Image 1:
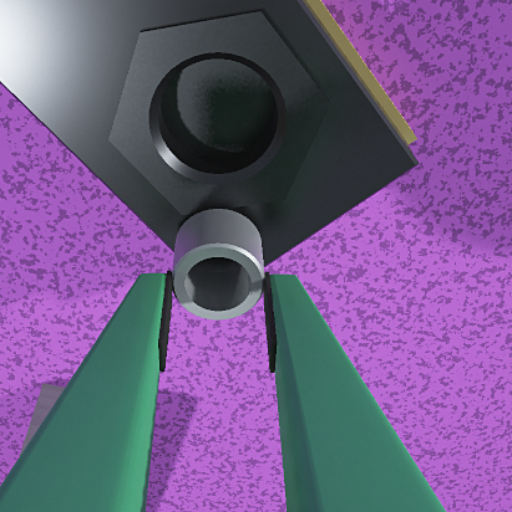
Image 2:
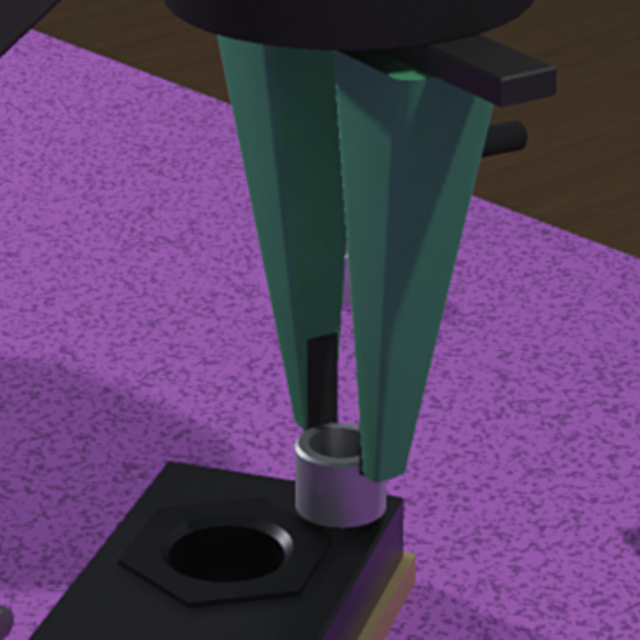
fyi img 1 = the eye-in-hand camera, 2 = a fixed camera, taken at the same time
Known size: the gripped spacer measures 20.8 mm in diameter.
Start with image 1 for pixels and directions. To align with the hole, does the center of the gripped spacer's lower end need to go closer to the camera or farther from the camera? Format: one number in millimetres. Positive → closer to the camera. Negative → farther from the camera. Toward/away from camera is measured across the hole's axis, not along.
30.6
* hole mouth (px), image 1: (217, 122)
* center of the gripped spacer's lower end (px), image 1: (218, 246)
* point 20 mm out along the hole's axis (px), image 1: (217, 160)
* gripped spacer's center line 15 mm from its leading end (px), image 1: (218, 282)
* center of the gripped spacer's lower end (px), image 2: (340, 504)
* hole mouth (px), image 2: (226, 547)
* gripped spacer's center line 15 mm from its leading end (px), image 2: (340, 446)
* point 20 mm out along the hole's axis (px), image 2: (224, 468)
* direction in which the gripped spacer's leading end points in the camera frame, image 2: [0.03, 0.92, 0.38]
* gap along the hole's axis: 1.7 mm
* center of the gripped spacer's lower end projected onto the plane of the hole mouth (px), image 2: (340, 511)
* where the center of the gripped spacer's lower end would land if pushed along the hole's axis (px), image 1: (218, 243)
